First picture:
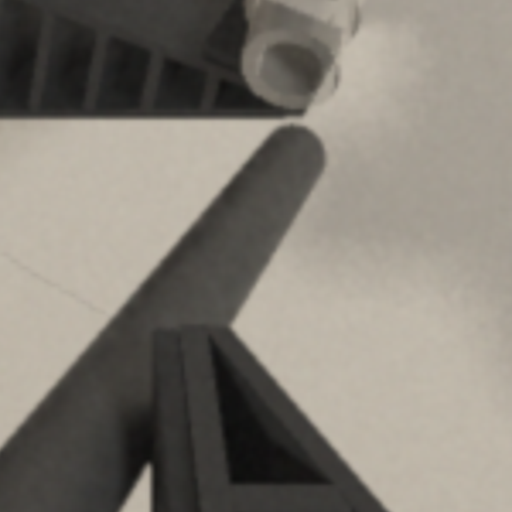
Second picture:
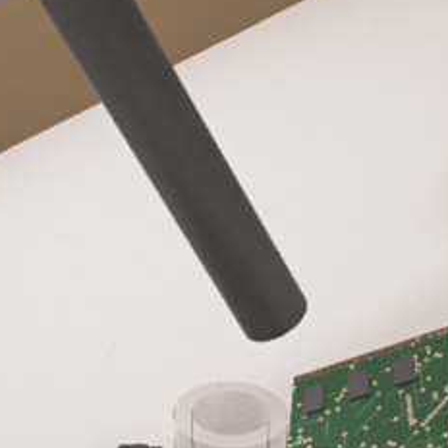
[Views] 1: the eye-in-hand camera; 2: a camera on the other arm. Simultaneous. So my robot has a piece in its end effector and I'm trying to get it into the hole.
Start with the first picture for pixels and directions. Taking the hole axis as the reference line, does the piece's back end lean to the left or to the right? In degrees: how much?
6° left
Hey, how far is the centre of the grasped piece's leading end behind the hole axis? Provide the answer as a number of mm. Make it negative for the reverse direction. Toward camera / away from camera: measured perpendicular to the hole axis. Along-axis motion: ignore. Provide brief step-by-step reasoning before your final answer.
The first picture: tip at [294, 155], hole at [290, 69]
The second picture: tip at [275, 316], hole at [230, 412]
Let g be the gap along the axis, d the offset away from the first picture's camera, and s the offset to the right in the first picture
s ≈ 2.4 mm
In the first picture it looks 10.2 mm out along the axis: 0.61 g + 0.79 d - 0.01 s = 10.2
In the second picture it looks 9.9 mm out along the axis: 0.84 g + 0.04 d + 0.54 s = 9.9
Solving: g = 10.0 mm, d = 5.2 mm
So: 5.2
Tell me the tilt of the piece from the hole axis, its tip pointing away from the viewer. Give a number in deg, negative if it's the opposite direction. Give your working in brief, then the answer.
If it were straight, the piece would be seen about 41° from end-on
It's seen about 14° from end-on
Its back end leans 41 - 14 = 27° toward the viewer, so its tip points away from the viewer
So: 27
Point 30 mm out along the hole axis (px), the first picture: [258, 232]
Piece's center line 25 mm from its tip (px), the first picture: [261, 200]
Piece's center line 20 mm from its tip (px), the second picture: [188, 169]
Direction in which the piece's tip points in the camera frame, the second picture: [0.48, 0.82, 0.31]
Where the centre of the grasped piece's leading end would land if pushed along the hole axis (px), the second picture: [274, 398]
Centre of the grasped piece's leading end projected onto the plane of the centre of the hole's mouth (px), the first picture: [303, 104]
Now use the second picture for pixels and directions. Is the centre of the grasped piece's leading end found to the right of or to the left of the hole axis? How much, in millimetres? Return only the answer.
4.8 mm right
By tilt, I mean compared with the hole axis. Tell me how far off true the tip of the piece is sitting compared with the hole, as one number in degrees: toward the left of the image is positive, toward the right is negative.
-27°
